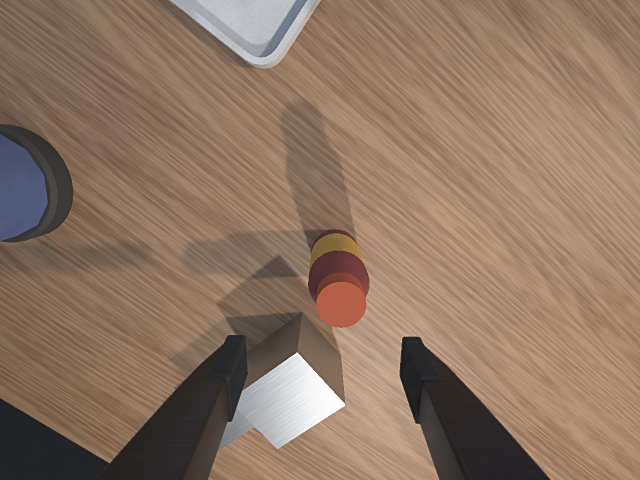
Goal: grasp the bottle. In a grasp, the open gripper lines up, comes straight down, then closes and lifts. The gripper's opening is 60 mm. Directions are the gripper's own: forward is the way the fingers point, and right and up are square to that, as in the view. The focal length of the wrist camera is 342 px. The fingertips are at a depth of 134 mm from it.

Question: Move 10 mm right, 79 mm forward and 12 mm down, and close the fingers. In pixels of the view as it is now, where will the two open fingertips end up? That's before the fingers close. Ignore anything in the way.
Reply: (291, 297) and (387, 298)

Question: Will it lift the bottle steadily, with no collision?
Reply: Yes.

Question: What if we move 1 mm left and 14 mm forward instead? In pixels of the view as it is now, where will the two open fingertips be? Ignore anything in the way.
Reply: (252, 336) and (391, 337)

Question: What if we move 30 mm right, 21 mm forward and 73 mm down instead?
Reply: (322, 458) and (441, 460)
